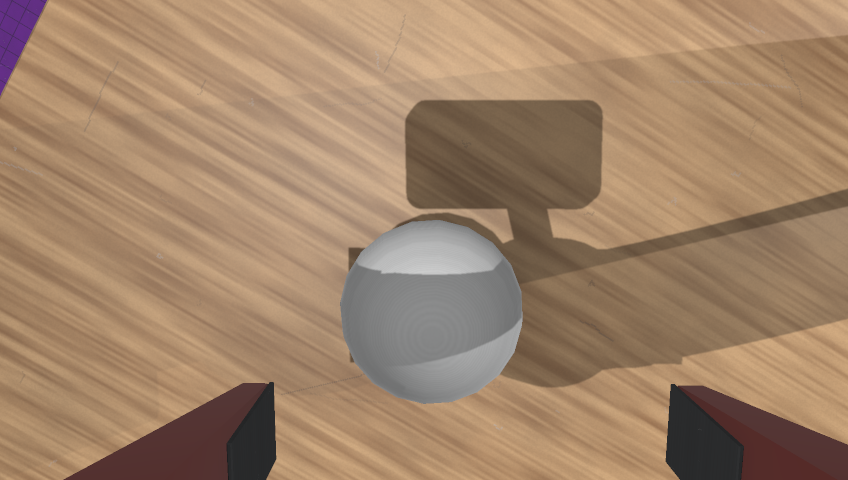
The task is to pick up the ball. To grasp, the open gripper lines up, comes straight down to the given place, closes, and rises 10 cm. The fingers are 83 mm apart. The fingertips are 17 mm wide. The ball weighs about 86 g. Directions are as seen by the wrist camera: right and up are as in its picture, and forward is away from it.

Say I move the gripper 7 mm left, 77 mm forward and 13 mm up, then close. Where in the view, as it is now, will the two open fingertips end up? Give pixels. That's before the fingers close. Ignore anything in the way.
(312, 311) and (552, 312)

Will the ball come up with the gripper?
Yes

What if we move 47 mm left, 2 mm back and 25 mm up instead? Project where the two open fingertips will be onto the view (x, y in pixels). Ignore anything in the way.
(47, 302) and (445, 304)

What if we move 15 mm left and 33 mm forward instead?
(252, 381) and (559, 383)

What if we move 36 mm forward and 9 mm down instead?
(309, 414) and (612, 415)

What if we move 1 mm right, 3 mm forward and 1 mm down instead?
(285, 420) and (668, 422)
